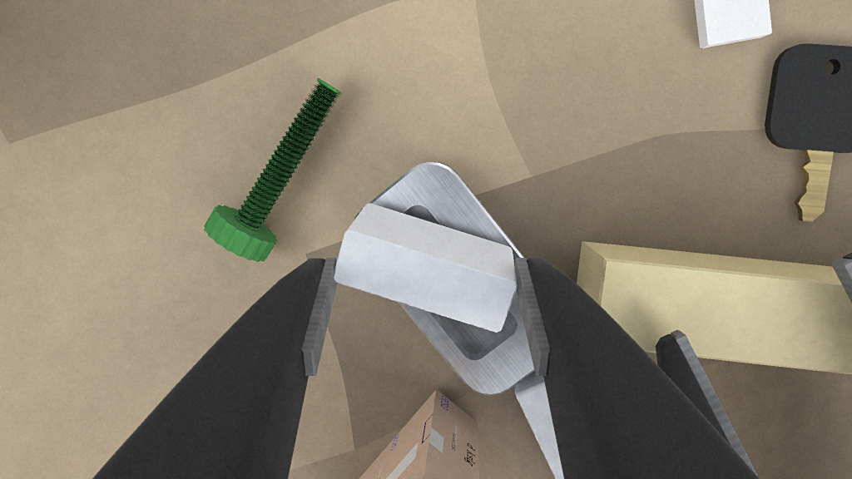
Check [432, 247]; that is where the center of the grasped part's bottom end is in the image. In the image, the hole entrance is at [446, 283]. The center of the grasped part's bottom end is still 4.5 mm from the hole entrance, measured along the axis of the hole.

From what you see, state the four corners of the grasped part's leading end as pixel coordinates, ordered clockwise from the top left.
[366, 201], [513, 247], [497, 292], [353, 247]
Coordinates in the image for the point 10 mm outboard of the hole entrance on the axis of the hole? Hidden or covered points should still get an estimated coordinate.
[445, 291]
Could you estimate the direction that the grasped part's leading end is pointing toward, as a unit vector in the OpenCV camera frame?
[0.09, -0.29, 0.95]
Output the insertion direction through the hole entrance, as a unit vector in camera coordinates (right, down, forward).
[0.07, -0.13, 0.99]
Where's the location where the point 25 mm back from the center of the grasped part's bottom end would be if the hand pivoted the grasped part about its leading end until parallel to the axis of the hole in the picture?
[426, 262]
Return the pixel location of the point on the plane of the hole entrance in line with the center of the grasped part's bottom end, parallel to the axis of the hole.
[433, 245]
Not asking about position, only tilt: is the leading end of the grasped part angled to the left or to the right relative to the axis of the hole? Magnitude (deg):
Right, 1°
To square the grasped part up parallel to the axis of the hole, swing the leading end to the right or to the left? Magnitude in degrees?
Left, 1°
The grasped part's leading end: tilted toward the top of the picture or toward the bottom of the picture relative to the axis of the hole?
Up
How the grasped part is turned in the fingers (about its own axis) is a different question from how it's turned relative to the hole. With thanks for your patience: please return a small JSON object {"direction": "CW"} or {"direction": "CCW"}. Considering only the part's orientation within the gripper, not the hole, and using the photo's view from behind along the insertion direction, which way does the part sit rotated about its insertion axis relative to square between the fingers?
{"direction": "CW"}
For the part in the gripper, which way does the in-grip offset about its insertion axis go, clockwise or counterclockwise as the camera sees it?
clockwise
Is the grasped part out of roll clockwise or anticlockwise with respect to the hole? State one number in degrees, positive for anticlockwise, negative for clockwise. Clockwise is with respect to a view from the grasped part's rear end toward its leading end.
+34
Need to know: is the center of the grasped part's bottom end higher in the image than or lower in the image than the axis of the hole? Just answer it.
Higher
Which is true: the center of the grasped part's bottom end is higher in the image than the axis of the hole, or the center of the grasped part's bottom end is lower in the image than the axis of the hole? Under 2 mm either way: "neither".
Higher
